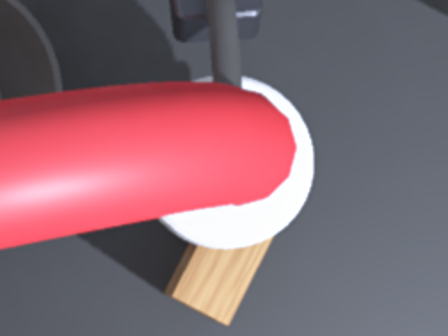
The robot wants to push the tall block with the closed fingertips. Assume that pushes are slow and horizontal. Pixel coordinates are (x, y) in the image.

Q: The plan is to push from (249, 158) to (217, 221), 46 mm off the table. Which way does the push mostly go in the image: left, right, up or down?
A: down

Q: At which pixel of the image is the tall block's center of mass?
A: (216, 264)

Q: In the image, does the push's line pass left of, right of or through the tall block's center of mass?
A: Left of it

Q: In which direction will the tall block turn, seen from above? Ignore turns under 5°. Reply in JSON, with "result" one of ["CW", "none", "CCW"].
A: {"result": "CCW"}
